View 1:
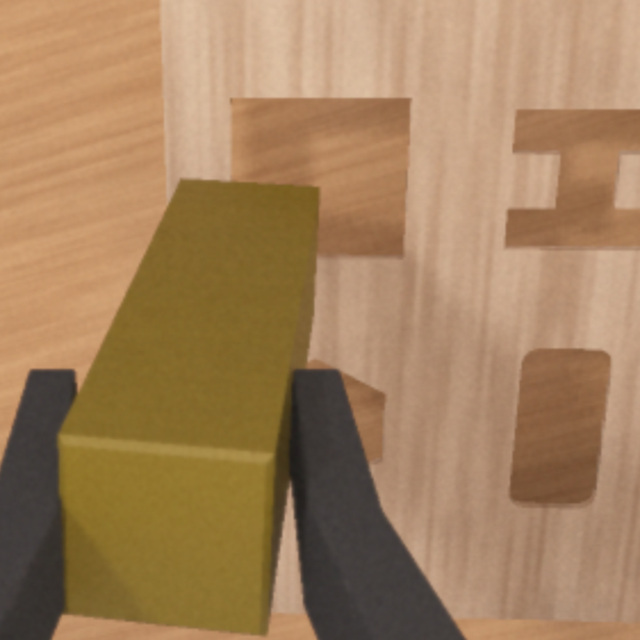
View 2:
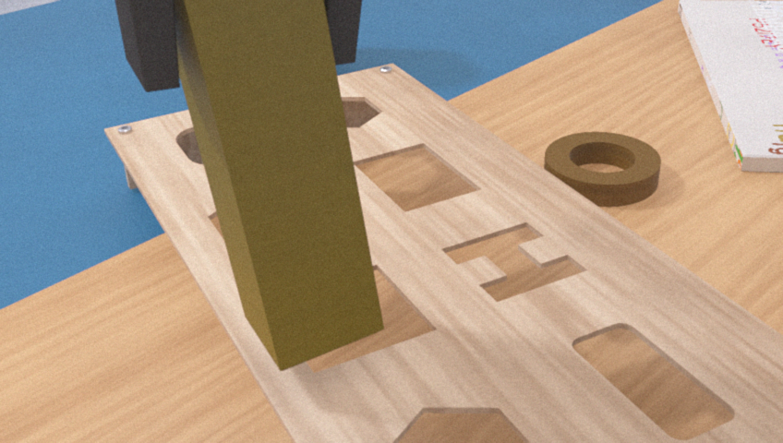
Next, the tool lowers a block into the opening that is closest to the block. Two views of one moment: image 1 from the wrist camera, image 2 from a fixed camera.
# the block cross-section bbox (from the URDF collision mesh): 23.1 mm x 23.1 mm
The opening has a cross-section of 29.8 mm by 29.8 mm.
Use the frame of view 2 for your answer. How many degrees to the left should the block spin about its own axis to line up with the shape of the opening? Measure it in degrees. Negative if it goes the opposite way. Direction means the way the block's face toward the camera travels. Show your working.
Across its tip, its midline runs from [266, 344] to [359, 307]
Matched to the opening, that would run from [266, 345] to [358, 307]
So it's rolled about 2° to the left
So: -2
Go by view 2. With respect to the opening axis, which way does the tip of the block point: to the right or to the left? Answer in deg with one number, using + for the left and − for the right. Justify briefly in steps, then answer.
Tip at [313, 325]
50 mm back along its center line: [263, 108]
If it were straight, that would be at [293, 110]
The difference has a component of 30.0 px to the left
At about 5.42 px/mm, that's 30.0 / 5.42 = 5.5 mm
Its rear end leans asin(5.5 / 50) = 6° that way, so its tip points to the right
So: -6
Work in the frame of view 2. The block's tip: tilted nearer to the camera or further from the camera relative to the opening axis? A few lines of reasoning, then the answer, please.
If it were straight, the block would be seen about 53° from end-on
It's seen about 56° from end-on
Its rear end leans 56 - 53 = 3° further from the camera, so its tip points nearer to the camera
So: nearer
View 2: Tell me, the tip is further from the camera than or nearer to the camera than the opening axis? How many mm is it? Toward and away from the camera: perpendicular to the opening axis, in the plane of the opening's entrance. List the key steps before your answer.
View 2: tip at [313, 325], opening at [347, 314]
View 1: tip at [248, 245], opening at [319, 180]
Let g be the gap along the axis, d the offset away from view 2's camera, and s the offset to the right in view 2
s ≈ -7.8 mm
In view 2 it looks -1.8 mm out along the axis: 0.8 g + 0.6 d + 0.01 s = -1.8
In view 1 it looks 10.1 mm out along the axis: 0.41 g - 0.82 d + 0.4 s = 10.1
Solving: g = 7.2 mm, d = -12.5 mm
So: 12.5 mm nearer
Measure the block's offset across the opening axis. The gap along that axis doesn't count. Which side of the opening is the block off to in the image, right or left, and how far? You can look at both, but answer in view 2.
Left, 7.8 mm
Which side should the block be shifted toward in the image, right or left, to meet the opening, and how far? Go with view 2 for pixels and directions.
Right, 7.8 mm
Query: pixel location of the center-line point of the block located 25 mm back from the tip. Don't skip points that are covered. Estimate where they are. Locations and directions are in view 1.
[231, 306]
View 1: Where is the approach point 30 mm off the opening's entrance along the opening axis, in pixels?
[324, 262]
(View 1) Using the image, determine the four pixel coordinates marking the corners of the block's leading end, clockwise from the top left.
[186, 181], [315, 189], [309, 308], [184, 299]
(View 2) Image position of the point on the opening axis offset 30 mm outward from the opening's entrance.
[340, 200]
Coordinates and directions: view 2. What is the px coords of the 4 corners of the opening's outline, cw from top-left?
[263, 300], [376, 264], [437, 329], [314, 373]
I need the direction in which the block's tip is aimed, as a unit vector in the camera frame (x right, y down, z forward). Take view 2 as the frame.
[0.15, 0.86, 0.48]
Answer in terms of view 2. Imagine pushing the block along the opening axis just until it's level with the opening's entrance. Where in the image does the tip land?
[315, 352]
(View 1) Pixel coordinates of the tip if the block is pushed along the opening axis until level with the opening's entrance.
[249, 226]
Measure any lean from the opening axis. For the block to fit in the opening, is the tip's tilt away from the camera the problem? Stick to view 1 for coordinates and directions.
Yes
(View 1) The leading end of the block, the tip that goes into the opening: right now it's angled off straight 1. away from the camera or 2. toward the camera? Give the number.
1
